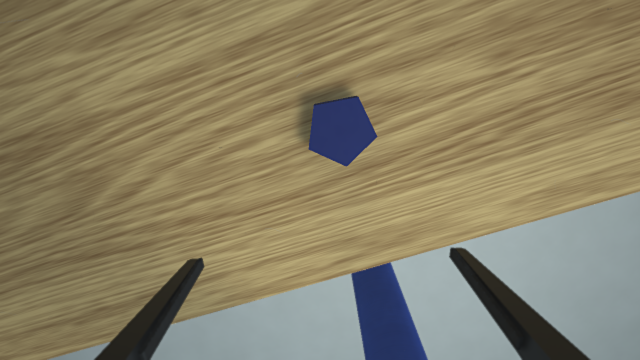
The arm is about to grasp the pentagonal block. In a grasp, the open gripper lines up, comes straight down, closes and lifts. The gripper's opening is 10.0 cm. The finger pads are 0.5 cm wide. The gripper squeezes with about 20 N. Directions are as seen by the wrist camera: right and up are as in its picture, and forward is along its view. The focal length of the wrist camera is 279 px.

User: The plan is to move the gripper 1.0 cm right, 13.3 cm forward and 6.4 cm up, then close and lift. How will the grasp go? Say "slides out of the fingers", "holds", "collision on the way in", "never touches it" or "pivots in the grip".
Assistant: holds

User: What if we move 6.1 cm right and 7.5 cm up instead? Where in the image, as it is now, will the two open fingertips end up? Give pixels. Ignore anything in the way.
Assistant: (352, 78) and (598, 67)

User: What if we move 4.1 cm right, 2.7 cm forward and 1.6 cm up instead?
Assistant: (307, 215) and (506, 206)

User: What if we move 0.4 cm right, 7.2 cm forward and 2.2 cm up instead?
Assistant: (254, 197) and (405, 191)

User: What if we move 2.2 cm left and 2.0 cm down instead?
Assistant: (149, 310) and (394, 301)

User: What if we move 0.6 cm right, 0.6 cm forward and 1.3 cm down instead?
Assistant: (222, 289) and (456, 280)

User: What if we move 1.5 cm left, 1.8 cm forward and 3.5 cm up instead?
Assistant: (188, 176) and (399, 166)

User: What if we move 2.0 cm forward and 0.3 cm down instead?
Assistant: (221, 255) and (429, 246)
